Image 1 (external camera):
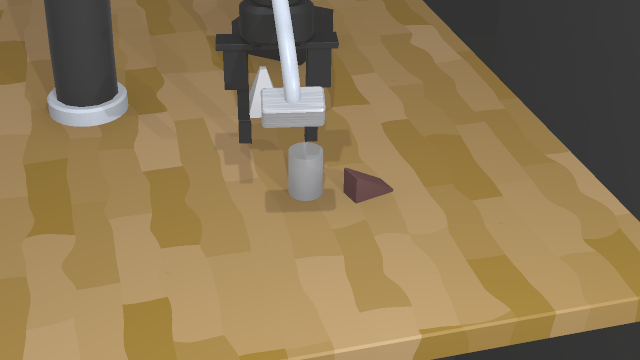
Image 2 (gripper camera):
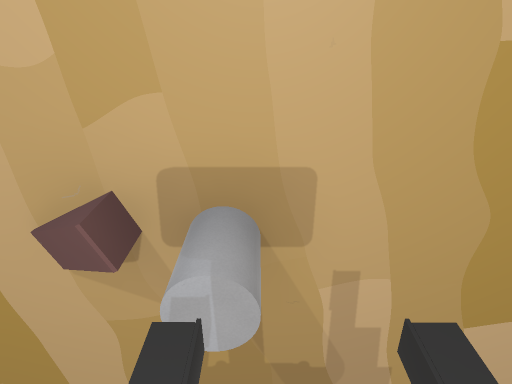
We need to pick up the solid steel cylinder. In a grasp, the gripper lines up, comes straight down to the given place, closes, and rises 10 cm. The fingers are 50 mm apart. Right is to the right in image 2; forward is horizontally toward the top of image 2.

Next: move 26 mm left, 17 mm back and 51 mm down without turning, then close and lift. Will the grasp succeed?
Yes

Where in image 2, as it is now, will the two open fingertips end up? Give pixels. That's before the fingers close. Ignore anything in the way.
(162, 263) and (282, 263)

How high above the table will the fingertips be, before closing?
19 mm

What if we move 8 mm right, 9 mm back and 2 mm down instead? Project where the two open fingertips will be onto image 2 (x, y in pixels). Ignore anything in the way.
(235, 354) and (422, 354)

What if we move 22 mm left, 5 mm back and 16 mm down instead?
(142, 303) and (306, 303)
